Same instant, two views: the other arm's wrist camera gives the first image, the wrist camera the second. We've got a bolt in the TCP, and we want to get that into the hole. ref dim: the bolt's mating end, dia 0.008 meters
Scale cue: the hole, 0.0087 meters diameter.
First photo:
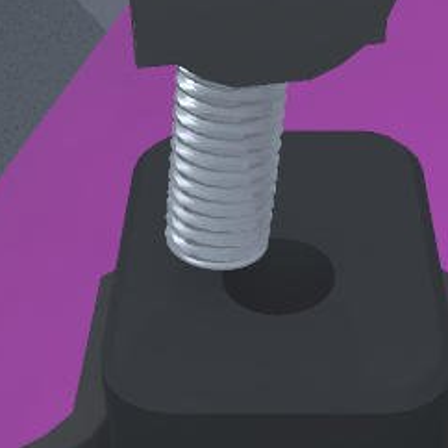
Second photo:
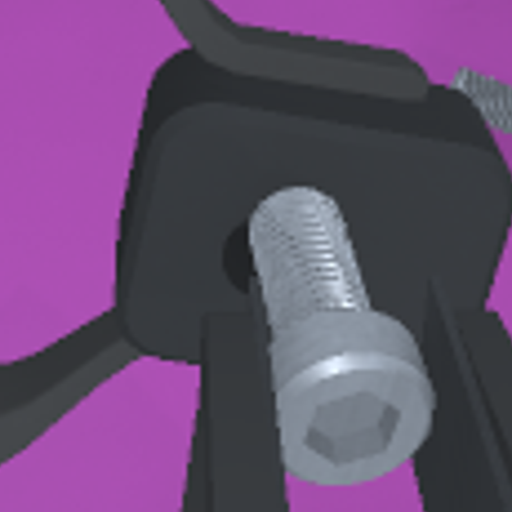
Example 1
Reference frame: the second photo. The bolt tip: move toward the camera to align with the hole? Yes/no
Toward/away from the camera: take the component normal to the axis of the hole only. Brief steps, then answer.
The second photo: tip at (294, 224), hole at (271, 256)
The first photo: tip at (216, 241), hole at (278, 275)
Let g be the gap along the axis, d the offset away from the second photo's camera, and s the offset to the right in the second photo
s ≈ 2.3 mm
In the second photo it looks -2.4 mm out along the axis: 0.46 g + 0.89 d - 0.02 s = -2.4
In the first photo it looks 2.5 mm out along the axis: 0.74 g + 0.25 d + 0.63 s = 2.5
Solving: g = 2.8 mm, d = -4.1 mm
Answer: no

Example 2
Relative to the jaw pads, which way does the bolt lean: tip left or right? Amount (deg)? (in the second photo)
left, 5°

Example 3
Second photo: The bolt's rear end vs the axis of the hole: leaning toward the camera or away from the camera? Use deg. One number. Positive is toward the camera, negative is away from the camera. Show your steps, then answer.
Tip at (294, 224)
20 mm back along its center line: (335, 370)
If it were straight, that would be at (316, 342)
The difference has a component of 31.7 px away from the camera
At about 11.49 px/mm, that's 31.7 / 11.49 = 2.8 mm
Its rear end leans asin(2.8 / 20) = 8° that way, so its tip points toward the camera
Answer: -8

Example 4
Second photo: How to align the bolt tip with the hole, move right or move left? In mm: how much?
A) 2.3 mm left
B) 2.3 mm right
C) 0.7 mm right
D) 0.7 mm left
A

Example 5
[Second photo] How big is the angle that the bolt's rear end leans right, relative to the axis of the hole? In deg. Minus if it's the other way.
3

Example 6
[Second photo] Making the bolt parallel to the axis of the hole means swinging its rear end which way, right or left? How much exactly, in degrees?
left, 3°
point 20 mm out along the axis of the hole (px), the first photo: (277, 49)
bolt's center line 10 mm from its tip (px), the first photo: (227, 125)
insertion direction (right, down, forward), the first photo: [0.01, 0.82, 0.57]
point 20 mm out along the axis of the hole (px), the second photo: (289, 374)
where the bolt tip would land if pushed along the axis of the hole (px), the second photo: (291, 210)
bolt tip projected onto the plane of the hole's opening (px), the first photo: (218, 269)

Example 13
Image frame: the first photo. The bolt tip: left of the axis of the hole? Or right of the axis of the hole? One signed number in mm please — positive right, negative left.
-4.6

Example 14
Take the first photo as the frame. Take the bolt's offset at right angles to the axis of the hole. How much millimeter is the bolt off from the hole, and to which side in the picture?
4.6 mm to the left
